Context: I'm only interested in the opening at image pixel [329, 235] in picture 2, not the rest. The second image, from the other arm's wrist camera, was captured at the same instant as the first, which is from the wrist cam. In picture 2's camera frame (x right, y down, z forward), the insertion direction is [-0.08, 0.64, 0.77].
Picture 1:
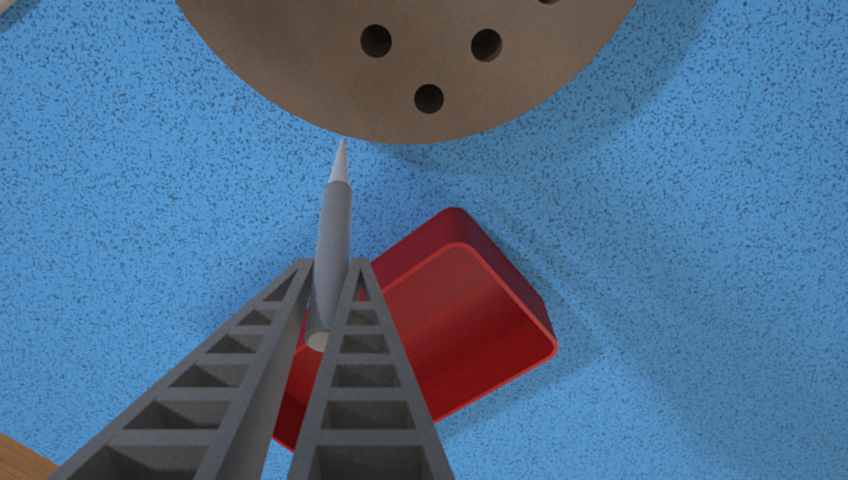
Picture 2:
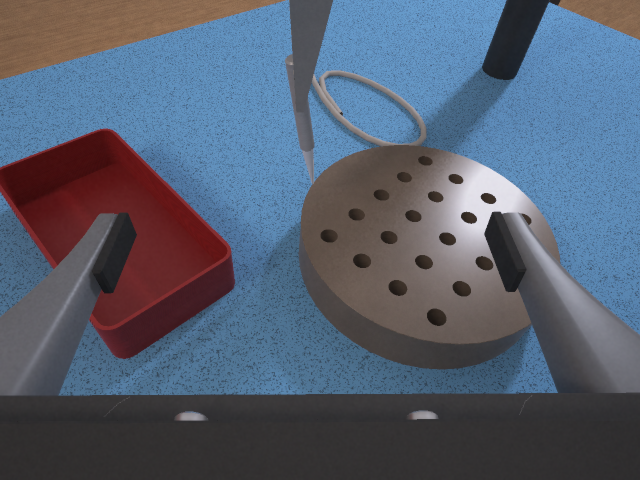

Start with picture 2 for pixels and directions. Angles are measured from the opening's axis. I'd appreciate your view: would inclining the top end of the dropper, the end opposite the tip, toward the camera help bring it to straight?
No

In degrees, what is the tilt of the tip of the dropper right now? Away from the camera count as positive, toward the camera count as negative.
+6°

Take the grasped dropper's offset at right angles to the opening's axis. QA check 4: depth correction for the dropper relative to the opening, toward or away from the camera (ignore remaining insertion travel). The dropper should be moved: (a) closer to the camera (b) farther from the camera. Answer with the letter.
a

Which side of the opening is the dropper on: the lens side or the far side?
the far side

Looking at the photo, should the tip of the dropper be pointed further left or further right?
It should be pointed further left.

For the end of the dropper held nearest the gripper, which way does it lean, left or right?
left

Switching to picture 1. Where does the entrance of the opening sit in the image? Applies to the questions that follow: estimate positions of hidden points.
(429,99)

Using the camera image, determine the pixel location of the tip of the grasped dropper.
(343,139)

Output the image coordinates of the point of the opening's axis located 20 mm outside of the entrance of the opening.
(429,112)

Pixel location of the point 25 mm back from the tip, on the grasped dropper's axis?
(339,174)

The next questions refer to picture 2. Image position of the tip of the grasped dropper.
(312,183)

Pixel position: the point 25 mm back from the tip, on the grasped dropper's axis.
(309,158)

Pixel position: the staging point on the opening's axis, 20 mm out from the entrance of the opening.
(331,217)

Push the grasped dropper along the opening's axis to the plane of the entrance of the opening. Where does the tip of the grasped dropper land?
(311,201)

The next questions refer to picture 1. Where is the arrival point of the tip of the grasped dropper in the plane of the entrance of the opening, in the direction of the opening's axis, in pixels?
(349,124)

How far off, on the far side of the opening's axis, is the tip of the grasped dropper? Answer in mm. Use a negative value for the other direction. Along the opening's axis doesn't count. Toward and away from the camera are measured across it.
18.4

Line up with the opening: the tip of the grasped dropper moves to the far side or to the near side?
Near side
